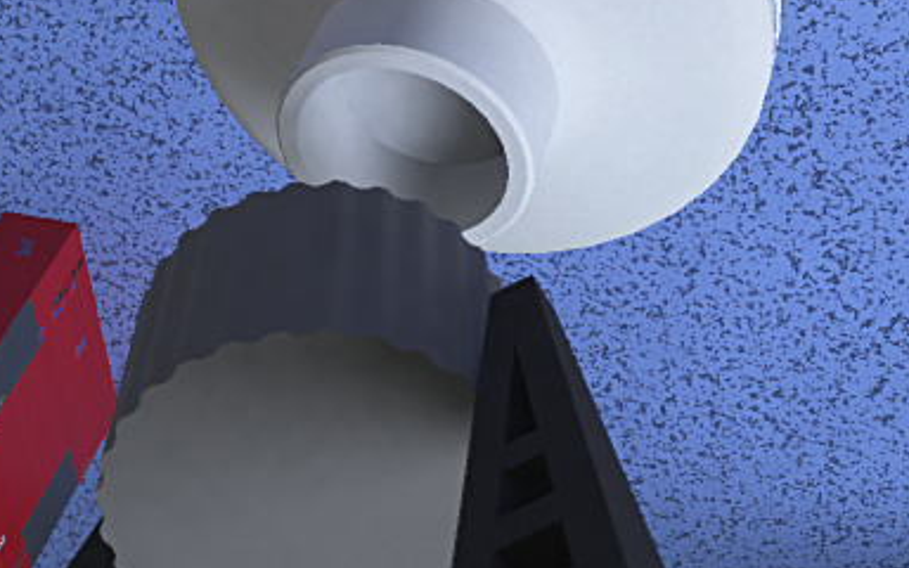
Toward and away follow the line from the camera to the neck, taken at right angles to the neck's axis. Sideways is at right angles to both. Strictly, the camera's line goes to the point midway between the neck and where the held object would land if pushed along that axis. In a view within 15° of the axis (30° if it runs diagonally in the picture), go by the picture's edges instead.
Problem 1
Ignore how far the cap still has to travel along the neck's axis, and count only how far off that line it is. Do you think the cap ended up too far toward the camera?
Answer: No

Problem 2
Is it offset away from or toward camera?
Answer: Away

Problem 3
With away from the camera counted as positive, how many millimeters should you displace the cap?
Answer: -1.2 mm

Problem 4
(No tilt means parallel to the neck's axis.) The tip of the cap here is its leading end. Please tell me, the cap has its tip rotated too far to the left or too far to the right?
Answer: Too far to the left.

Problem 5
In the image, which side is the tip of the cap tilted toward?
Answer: Left

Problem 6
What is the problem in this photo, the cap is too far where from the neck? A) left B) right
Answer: B

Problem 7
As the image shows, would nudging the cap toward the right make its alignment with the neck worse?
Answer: Yes

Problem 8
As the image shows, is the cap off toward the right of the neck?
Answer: Yes

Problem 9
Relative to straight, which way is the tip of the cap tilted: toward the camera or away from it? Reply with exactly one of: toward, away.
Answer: away
